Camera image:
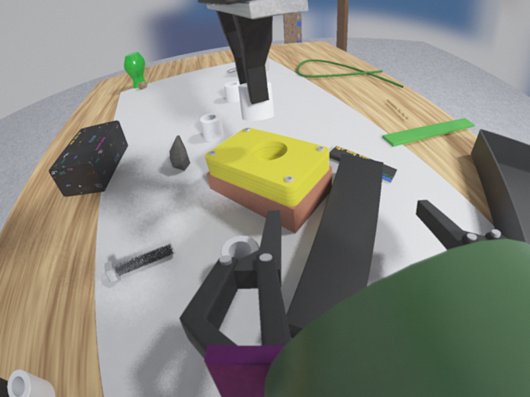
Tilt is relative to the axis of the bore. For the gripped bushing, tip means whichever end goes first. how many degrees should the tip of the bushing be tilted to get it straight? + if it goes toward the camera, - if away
-11°

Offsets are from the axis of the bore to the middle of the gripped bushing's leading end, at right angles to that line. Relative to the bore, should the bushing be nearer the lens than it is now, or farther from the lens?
Nearer

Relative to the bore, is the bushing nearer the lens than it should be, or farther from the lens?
Farther

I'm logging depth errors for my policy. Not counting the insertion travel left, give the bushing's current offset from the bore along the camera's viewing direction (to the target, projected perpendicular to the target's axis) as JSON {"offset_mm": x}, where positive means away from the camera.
{"offset_mm": 2.2}

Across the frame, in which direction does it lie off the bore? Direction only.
left
